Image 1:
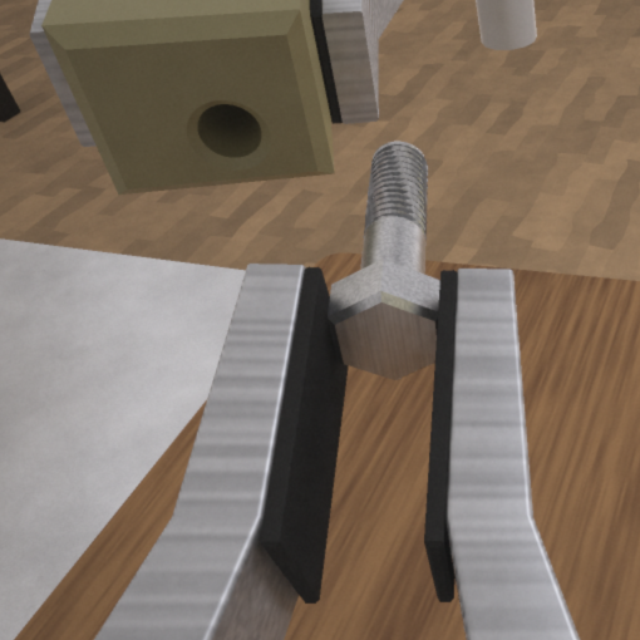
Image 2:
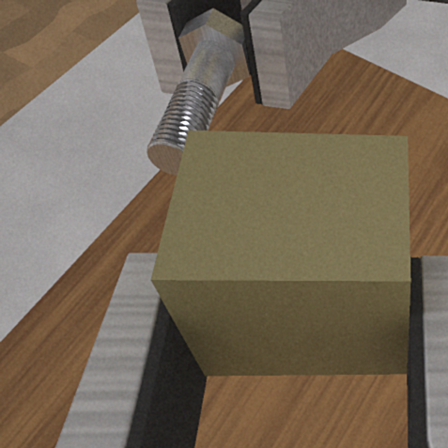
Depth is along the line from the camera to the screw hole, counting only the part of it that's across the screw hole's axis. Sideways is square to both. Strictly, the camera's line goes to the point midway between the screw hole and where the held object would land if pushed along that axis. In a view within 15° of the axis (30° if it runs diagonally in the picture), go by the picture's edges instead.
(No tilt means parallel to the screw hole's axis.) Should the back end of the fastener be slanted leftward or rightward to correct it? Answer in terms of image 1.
It should be slanted rightward.
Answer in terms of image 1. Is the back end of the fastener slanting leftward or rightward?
It slants leftward.
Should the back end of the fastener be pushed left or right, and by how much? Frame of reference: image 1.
Right, 7°
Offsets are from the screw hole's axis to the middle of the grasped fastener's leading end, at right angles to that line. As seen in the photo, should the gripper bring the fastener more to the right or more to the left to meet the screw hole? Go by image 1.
It should bring it more to the left.
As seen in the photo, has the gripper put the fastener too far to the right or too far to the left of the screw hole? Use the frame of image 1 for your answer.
It has put it too far to the right.
